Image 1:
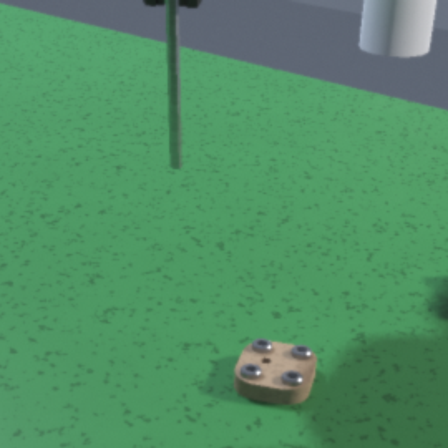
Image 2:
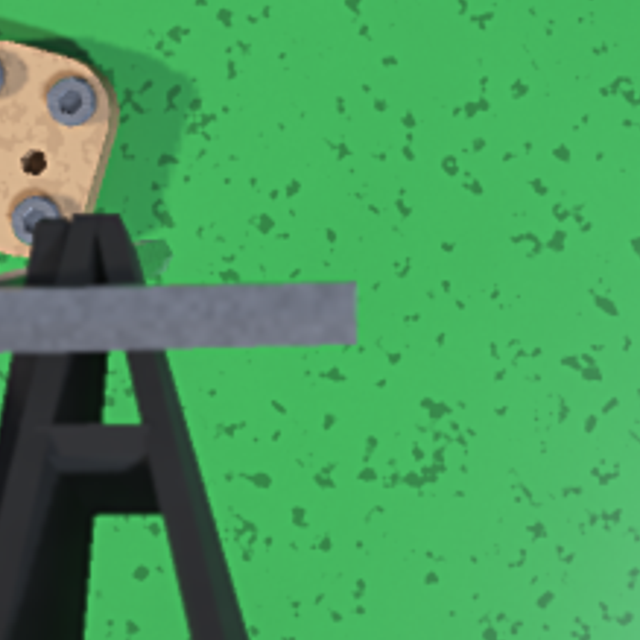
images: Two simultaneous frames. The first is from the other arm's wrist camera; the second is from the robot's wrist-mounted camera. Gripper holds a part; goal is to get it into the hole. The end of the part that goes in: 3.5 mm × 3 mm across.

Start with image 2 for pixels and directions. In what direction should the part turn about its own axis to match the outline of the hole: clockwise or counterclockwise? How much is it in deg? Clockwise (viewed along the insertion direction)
Clockwise, 16.8 deg
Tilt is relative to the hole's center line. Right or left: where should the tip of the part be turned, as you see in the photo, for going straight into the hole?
right
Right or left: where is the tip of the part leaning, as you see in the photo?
left
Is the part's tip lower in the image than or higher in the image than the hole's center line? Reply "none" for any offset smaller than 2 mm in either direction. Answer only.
Lower
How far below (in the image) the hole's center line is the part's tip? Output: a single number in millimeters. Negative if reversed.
6.1
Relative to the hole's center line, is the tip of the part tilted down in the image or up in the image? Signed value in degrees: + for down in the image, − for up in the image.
2.9
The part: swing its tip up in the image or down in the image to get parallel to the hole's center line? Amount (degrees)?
Up, 2.9 deg
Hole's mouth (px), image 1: (265, 360)
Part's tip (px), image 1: (176, 167)
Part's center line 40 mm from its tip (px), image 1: (172, 20)
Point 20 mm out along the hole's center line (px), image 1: (270, 305)
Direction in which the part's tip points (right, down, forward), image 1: [0.00, 0.80, 0.60]
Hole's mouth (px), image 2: (33, 162)
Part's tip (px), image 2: (155, 255)
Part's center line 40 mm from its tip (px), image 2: (41, 290)
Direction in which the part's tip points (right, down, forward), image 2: [-0.01, 0.12, 0.99]
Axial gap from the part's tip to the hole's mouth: 60.7 mm
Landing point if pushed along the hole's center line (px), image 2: (250, 207)
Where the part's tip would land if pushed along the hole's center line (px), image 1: (174, 349)
